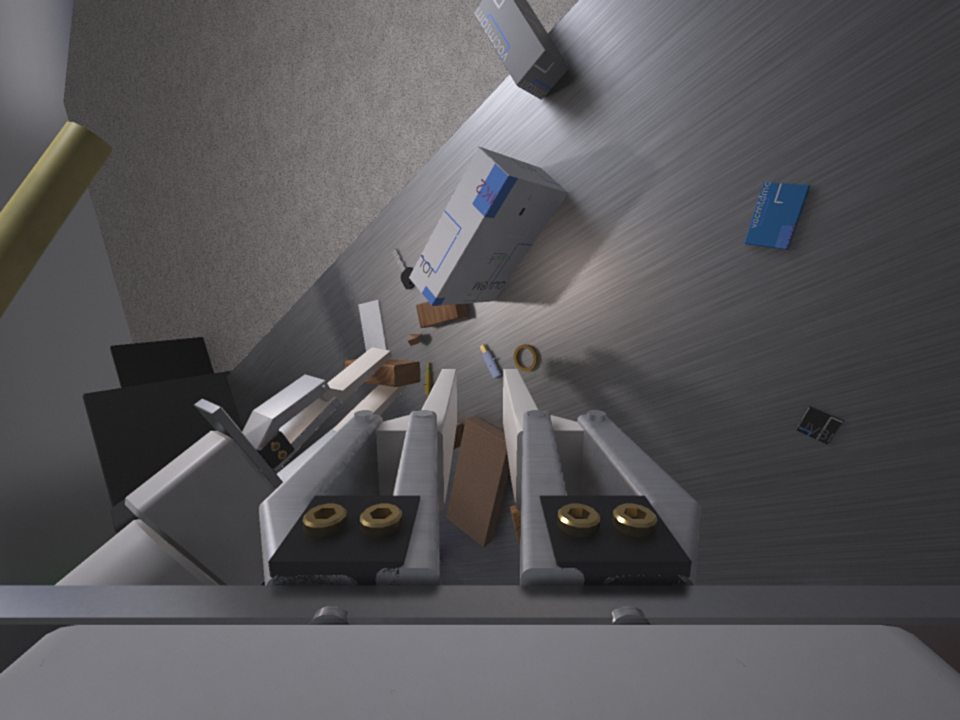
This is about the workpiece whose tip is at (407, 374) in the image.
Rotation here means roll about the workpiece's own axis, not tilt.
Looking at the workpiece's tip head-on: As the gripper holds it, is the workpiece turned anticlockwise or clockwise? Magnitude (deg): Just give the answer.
31.5 deg clockwise
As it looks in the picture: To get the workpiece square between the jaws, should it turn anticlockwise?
Yes
